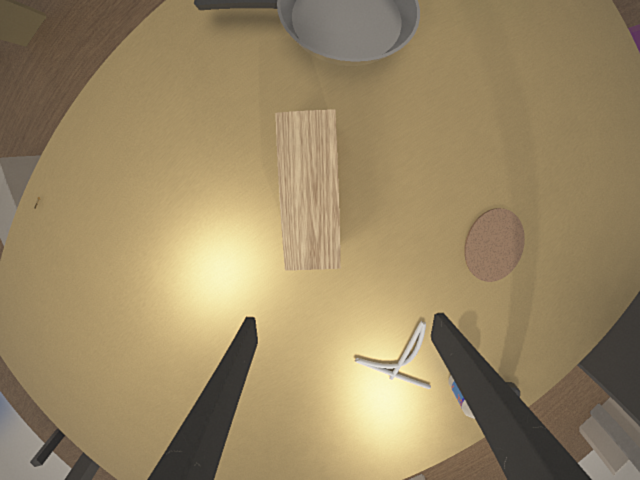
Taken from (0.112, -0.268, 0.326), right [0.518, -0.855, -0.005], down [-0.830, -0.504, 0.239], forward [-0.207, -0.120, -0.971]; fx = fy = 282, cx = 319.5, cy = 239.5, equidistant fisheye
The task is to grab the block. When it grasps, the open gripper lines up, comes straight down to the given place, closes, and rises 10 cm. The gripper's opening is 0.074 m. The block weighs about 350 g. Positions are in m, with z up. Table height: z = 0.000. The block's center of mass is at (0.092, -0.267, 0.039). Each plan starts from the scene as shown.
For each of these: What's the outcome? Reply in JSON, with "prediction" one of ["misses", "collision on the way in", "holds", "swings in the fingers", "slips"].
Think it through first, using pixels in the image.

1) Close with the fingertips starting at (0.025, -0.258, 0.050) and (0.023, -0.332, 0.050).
Open fingertips: (268, 241) and (329, 278)
Their height above the table: 0.050 m
Way in: clear.
The fingers overlap it by 0.027 m from their tips.
They meet a corner or a slope.
That's too steep for friction to hold.
Answer: {"prediction": "slips"}

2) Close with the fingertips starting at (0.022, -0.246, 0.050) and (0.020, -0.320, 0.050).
Open fingertips: (257, 238) and (318, 275)
Their height above the table: 0.050 m
Way in: clear.
The fingers overlap it by 0.028 m from their tips.
They meet a corner or a slope.
That's too steep for friction to hold.
Answer: {"prediction": "slips"}

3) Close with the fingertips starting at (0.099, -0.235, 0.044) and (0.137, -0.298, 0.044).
Open fingertips: (286, 167) and (360, 167)
Their height above the table: 0.044 m
Way in: a finger hits the block at (281, 160).
Answer: {"prediction": "collision on the way in"}

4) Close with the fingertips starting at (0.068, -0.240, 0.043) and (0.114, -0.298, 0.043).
Open fingertips: (274, 195) and (347, 186)
Their height above the table: 0.043 m
Way in: clear.
The fingers overlap it by 0.034 m from their tips.
Width at the pads: 0.053 m
Once gripped, the pads press on it about 5° from head-on.
Weight: about 350 g
Center of mass: (310, 189), 0.002 m horizontally from the middle of where it's gripped
The pads can hold that.
Answer: {"prediction": "holds"}

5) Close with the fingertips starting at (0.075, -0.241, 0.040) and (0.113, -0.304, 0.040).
Open fingertips: (279, 190) and (352, 189)
Their height above the table: 0.040 m
Way in: clear.
The fingers overlap it by 0.038 m from their tips.
Width at the pads: 0.052 m
Once gripped, the pads press on it head-on.
Weight: about 350 g
Center of mass: (310, 189), 0.002 m horizontally from the middle of where it's gripped
The pads can hold that.
Answer: {"prediction": "holds"}

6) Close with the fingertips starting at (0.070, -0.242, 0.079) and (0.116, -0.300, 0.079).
Open fingertips: (271, 198) and (354, 187)
Their height above the table: 0.079 m
Way in: clear.
Between the pads: nothing. They close 0.002 m short of it.
Answer: {"prediction": "misses"}
